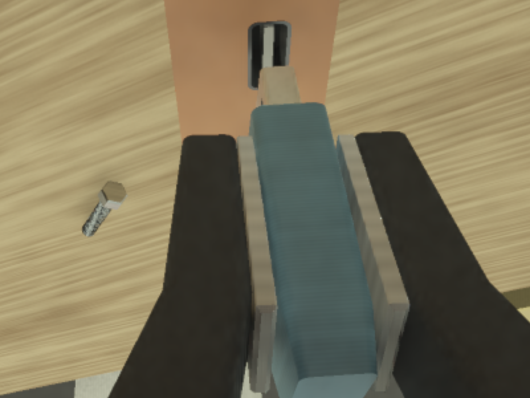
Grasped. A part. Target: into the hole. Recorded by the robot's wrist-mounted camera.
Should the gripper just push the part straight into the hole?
Not yet. Swing the part's tail end 3.2° left, pivoting on its tip. Roll it 3.3° counterclockwise, as seen from its tail end. Then push it straight in.
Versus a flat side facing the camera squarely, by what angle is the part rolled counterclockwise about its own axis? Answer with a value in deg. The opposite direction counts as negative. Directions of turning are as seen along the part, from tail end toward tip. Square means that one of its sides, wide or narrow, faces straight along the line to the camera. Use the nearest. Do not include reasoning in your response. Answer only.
-11.4
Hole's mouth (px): [268, 57]
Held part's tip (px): [272, 96]
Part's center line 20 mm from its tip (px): [298, 237]
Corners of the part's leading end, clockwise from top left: [260, 66], [294, 64], [284, 124], [253, 126]
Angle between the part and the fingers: 17.3°
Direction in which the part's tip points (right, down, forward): [-0.06, -0.80, 0.60]
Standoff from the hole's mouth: 6.7 mm
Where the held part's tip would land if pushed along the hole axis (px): [268, 57]
